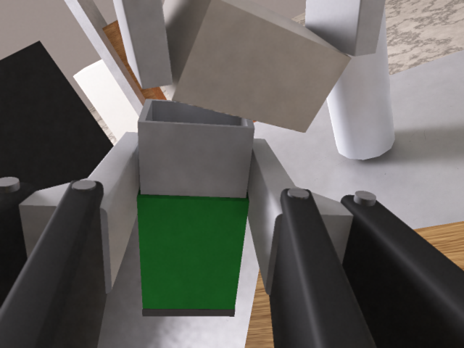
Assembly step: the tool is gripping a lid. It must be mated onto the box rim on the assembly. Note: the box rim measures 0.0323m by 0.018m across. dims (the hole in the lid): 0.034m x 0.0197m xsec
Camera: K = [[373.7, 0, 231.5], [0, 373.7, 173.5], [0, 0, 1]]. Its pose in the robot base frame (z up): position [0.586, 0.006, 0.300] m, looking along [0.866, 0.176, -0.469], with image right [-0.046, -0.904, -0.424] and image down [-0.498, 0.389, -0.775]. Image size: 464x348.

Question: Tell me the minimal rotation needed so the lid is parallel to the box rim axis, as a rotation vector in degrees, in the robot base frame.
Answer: [-20, 1, 0]

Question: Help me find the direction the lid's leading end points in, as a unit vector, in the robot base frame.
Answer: [0.03, 0.77, -0.64]

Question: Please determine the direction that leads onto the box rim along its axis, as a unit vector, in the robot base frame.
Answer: [0.02, 0.50, -0.87]

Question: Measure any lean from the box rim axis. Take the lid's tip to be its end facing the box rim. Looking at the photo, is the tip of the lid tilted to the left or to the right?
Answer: To the left.

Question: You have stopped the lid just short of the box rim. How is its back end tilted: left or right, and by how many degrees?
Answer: Right, 20°

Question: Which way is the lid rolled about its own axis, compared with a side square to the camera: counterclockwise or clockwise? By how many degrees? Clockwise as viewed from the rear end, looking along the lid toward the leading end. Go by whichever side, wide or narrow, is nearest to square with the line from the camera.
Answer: counterclockwise, 32 degrees

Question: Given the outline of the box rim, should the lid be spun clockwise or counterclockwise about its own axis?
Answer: clockwise

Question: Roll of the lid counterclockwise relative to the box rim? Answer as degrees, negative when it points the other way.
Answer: 21

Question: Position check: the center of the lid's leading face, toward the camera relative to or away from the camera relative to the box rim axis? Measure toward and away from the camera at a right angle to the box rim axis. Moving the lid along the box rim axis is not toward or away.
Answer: toward

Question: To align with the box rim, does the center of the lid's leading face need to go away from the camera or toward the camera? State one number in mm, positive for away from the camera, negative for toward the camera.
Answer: 17.2

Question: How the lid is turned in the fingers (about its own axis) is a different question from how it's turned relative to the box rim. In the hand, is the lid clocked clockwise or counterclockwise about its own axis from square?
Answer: counterclockwise

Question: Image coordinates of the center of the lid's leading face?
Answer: (227, 95)

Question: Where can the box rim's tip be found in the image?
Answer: (197, 112)

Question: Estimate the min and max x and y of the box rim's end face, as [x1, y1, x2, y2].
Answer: [137, 98, 254, 128]

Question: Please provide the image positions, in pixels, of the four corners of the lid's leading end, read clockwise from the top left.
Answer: (146, 55), (265, 92), (304, 133), (171, 101)

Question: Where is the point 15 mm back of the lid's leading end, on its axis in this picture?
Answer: (255, 36)

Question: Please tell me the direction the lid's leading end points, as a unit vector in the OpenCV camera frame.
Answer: [-0.42, 0.78, 0.47]

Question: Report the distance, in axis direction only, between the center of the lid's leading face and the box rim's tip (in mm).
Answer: 11.9 mm

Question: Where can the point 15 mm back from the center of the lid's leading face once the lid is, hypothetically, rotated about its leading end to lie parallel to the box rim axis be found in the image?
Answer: (233, 30)

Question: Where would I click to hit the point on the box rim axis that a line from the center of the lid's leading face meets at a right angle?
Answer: (199, 72)

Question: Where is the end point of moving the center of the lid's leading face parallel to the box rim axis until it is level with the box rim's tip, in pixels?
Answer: (223, 139)

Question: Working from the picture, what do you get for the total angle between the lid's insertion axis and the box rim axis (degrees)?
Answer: 20 degrees
